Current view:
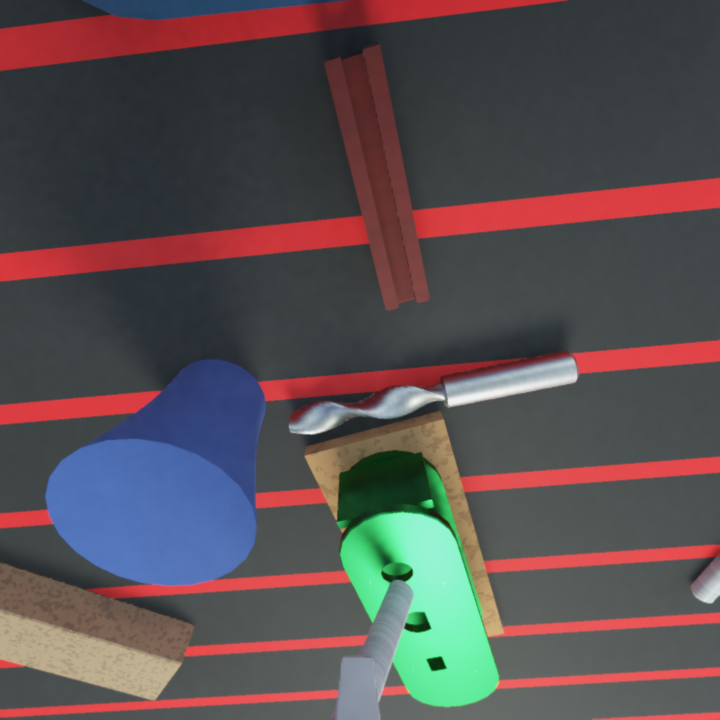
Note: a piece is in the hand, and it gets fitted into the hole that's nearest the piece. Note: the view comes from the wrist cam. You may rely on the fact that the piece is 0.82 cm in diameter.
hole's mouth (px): [397, 573]
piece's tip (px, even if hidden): [401, 589]
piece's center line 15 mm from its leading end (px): [387, 626]
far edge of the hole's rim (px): [398, 583]
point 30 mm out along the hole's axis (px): [407, 685]
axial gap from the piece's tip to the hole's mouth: 1.5 mm
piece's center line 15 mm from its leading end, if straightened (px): [407, 640]
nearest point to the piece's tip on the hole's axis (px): [397, 577]
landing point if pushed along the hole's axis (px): [401, 585]
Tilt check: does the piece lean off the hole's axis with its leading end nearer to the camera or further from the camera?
further
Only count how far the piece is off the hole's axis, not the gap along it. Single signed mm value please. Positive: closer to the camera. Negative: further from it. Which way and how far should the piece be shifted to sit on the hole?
6.0
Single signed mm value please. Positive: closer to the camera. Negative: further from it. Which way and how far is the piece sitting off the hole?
-6.0
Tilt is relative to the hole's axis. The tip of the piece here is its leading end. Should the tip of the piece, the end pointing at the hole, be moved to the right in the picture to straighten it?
No
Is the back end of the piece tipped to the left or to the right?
left
